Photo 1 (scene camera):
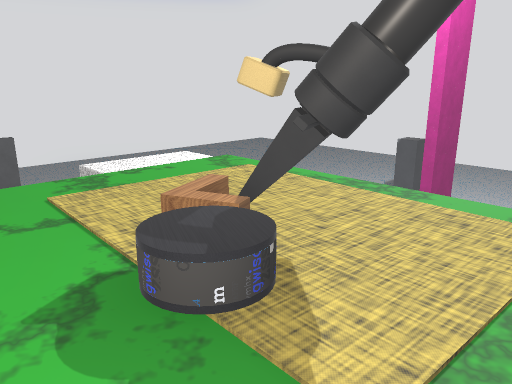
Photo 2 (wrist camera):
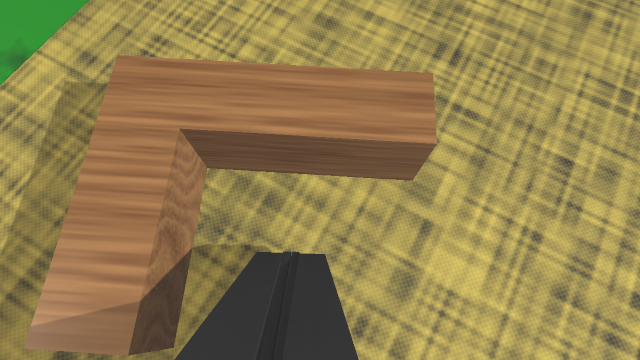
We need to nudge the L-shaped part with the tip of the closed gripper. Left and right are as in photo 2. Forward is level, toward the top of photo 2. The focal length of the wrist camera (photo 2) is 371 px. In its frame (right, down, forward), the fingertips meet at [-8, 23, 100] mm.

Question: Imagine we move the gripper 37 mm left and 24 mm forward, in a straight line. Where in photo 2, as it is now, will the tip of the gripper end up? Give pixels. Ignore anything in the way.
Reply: [165, 183]

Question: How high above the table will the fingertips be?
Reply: 10 mm

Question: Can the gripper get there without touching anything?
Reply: No.

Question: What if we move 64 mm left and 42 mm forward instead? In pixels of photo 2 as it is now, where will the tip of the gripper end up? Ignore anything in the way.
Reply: [86, 128]
